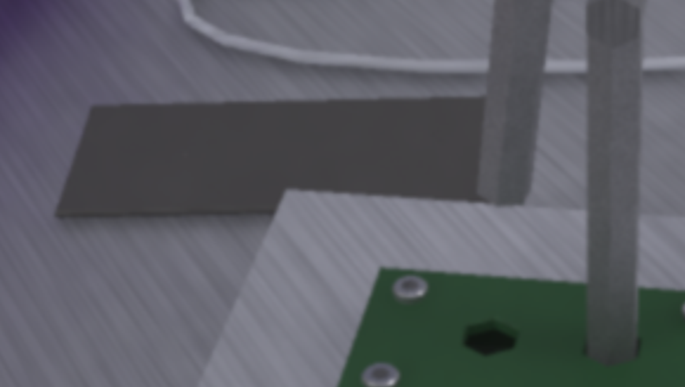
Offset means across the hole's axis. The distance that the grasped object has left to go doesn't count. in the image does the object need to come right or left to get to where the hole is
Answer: left

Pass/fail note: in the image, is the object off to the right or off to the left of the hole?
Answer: Off to the right

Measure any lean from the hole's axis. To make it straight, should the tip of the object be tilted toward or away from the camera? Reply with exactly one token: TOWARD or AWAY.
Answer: TOWARD

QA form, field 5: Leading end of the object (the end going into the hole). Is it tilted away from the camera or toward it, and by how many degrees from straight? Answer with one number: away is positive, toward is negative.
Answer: 1.8°

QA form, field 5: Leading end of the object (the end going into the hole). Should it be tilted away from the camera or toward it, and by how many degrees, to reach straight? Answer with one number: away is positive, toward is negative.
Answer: -1.8°

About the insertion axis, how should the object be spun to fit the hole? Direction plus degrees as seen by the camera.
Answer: CCW 6.6°

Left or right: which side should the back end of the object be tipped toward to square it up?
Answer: Left

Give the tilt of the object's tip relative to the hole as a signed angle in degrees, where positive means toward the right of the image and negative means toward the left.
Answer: -6.1°

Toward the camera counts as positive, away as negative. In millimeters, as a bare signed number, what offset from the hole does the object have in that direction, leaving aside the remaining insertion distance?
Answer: -3
